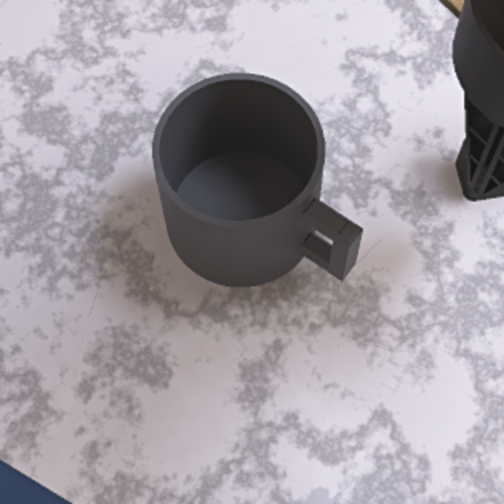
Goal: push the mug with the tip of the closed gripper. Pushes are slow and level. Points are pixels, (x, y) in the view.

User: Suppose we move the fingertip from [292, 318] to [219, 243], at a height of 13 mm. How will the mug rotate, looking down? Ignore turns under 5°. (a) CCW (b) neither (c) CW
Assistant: c
